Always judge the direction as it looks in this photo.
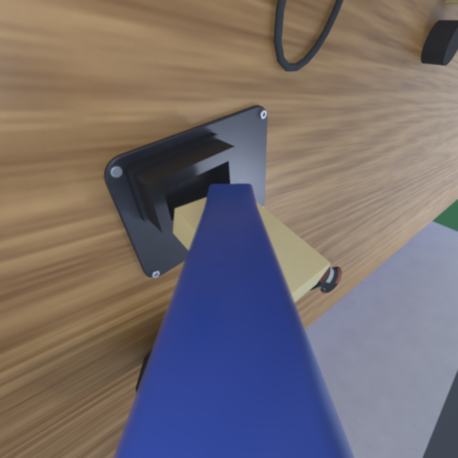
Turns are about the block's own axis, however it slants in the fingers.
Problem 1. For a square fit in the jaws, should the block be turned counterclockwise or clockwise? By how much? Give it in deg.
0.1 degrees counterclockwise
